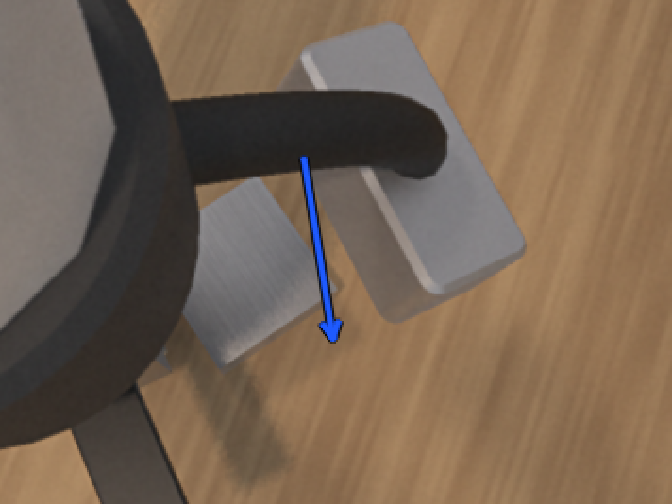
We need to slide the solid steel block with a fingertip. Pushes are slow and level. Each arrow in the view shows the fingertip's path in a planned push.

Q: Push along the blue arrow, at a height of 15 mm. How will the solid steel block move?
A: It slides, and turns clockwise by about 20° (seen from above).
